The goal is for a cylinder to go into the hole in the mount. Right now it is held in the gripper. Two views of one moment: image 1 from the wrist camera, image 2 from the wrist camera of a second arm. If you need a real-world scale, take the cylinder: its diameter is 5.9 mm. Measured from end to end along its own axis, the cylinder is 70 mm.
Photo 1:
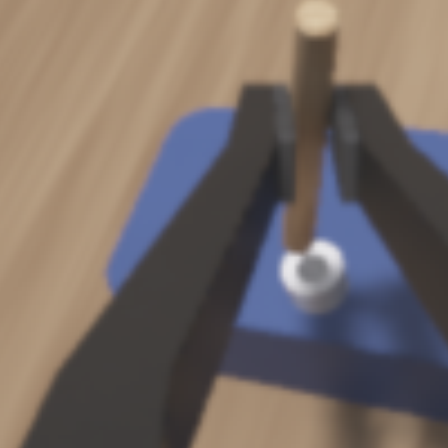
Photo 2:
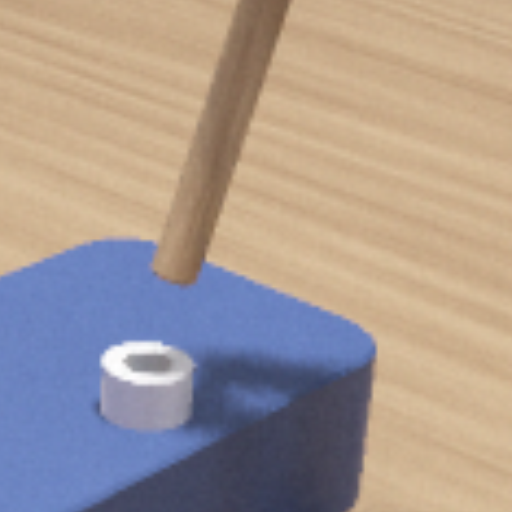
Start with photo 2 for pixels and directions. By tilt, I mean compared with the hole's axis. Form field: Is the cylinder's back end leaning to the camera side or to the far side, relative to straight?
The back end leans 9.5° to the far side.
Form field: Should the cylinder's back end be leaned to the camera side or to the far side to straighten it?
The back end should be leaned 9.5° to the camera side.
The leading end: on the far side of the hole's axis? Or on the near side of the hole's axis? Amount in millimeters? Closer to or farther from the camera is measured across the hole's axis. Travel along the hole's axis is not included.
1 mm to the near side
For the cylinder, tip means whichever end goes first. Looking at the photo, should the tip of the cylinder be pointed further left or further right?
It should be pointed further right.
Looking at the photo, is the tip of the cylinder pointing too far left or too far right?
It's pointing too far left.
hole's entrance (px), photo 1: [312, 267]
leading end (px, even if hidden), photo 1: [298, 242]
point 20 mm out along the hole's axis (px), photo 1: [289, 205]
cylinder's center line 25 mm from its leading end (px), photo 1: [304, 176]
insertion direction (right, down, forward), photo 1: [0.24, 0.68, 0.69]
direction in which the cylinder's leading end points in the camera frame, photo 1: [0.00, 0.56, 0.83]
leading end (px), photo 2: [172, 278]
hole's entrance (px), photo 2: [148, 362]
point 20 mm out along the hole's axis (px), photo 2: [157, 214]
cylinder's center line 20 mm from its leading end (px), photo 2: [223, 123]
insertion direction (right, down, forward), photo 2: [-0.09, 0.85, 0.52]
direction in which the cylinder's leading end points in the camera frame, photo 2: [-0.32, 0.88, 0.35]
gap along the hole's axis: 12 mm
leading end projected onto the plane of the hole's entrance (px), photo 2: [166, 367]
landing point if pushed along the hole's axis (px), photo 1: [311, 279]
